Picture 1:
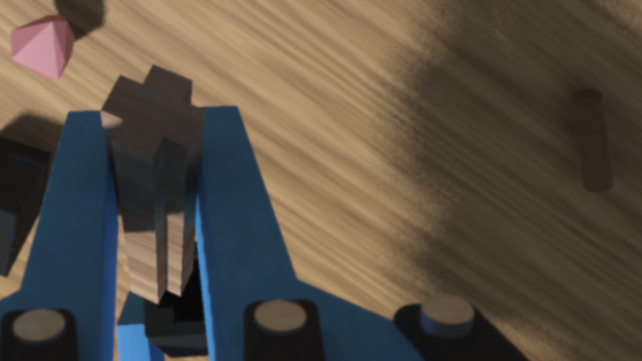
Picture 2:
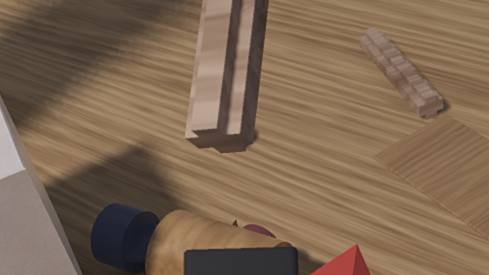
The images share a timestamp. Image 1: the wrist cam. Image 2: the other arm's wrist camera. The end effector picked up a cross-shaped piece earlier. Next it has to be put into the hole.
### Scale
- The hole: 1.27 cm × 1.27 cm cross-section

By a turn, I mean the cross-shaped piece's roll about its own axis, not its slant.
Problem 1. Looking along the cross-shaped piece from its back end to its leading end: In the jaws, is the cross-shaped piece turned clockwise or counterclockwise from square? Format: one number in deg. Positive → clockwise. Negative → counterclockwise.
27
